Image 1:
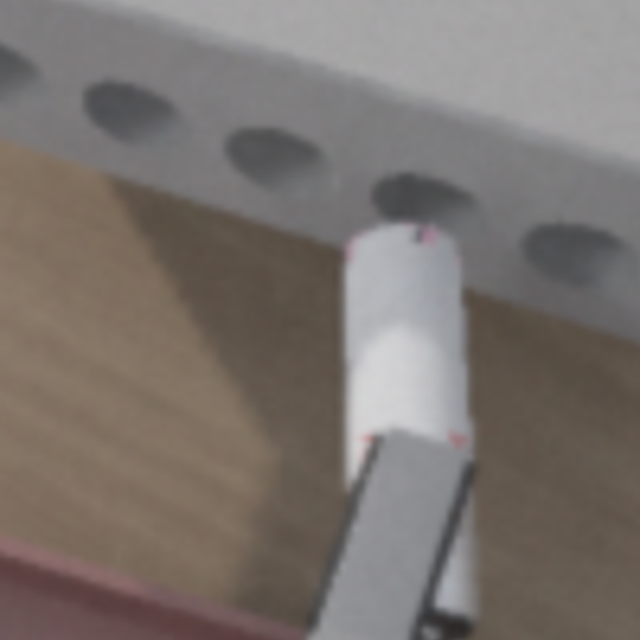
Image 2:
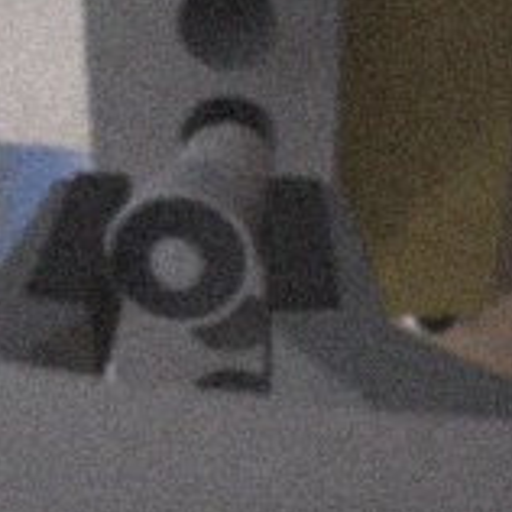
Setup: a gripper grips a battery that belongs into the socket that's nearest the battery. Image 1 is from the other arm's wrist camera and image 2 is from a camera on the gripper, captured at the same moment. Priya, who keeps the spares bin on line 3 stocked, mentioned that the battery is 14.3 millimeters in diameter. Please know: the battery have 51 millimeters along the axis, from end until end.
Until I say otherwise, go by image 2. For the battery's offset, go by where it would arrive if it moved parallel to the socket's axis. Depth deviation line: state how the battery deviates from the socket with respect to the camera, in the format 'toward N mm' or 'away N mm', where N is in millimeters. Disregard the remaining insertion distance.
away 1.6 mm

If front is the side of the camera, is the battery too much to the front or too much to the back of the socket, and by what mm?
Too much to the back, 1.6 mm.

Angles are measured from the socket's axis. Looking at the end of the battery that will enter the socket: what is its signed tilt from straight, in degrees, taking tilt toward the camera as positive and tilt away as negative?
-18°

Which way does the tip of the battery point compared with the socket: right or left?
Right
